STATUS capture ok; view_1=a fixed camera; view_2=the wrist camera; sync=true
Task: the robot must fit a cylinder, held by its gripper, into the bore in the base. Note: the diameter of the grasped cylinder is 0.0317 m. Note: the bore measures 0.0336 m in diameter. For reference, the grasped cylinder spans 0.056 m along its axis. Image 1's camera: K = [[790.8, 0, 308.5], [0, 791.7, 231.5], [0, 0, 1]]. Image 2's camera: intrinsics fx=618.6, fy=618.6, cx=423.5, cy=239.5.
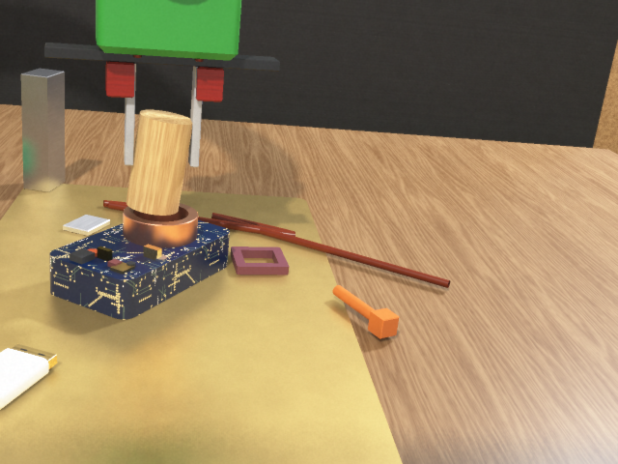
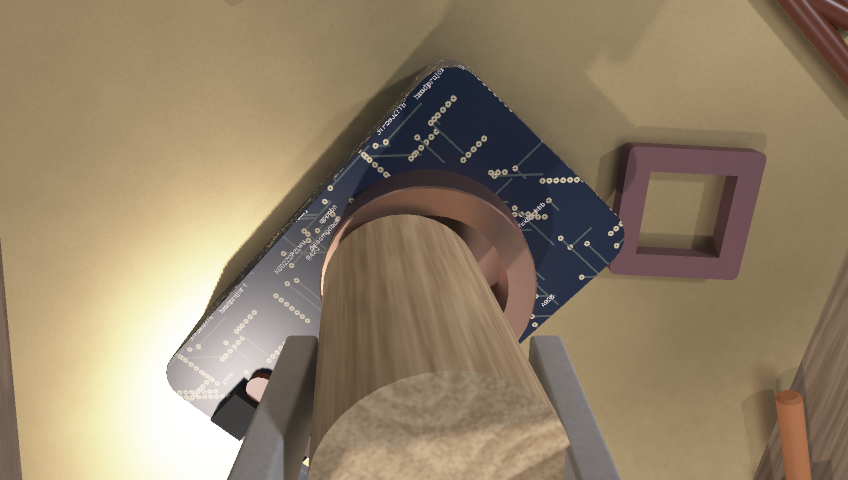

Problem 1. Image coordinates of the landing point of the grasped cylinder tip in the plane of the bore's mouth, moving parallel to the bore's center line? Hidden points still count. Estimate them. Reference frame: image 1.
(152, 211)
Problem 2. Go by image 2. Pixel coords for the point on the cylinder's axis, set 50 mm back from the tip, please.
(435, 451)
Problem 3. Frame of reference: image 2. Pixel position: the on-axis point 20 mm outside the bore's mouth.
(428, 339)
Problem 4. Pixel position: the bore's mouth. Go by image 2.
(428, 291)
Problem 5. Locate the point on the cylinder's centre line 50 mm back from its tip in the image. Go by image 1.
(165, 127)
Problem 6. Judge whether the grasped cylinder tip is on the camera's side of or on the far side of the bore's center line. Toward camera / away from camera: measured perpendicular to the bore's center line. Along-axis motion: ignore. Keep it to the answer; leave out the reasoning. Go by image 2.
Camera's side
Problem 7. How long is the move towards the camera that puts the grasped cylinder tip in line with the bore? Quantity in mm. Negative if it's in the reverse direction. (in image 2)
-2.0
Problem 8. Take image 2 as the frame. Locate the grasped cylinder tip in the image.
(402, 288)
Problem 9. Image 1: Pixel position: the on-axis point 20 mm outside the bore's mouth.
(162, 181)
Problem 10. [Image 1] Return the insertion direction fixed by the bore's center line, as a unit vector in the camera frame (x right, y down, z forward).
[-0.10, 0.93, 0.34]
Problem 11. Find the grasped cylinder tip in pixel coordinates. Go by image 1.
(152, 206)
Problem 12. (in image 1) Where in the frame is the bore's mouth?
(161, 212)
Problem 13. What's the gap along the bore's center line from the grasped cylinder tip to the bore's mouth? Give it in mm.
3.2 mm
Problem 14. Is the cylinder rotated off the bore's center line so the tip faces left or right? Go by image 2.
Left
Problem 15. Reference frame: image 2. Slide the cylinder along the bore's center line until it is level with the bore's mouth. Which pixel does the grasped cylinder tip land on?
(402, 282)
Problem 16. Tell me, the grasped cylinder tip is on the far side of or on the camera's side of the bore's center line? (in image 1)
Far side
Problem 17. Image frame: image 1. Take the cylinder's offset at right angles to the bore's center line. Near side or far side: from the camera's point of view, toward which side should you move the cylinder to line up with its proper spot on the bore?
Near side
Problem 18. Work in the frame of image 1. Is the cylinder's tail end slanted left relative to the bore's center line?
No
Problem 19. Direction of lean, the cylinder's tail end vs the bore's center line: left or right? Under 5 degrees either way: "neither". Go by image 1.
Right
